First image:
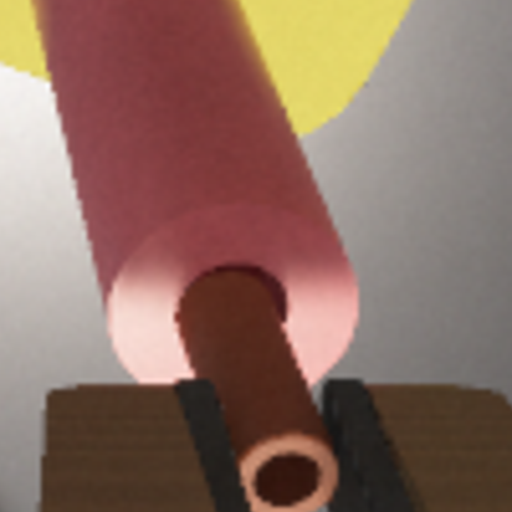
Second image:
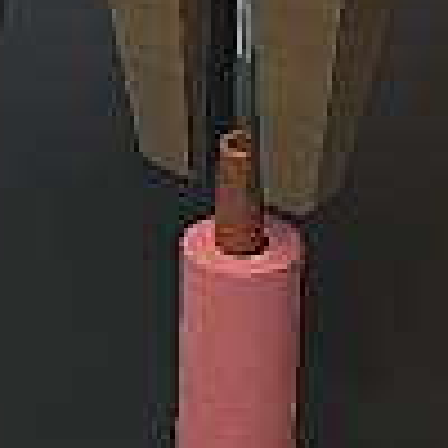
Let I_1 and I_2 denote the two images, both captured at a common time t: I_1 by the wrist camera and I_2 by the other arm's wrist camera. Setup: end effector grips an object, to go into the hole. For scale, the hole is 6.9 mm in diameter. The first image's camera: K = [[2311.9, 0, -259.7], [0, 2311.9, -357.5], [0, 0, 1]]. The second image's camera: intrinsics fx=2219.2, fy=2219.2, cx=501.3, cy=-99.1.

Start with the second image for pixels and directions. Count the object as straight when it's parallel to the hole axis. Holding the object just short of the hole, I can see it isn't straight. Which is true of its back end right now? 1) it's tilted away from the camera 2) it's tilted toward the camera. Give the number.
2
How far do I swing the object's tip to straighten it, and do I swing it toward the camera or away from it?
3°, toward the camera
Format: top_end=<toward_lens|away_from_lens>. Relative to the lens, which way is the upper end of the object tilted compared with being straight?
top_end=toward_lens
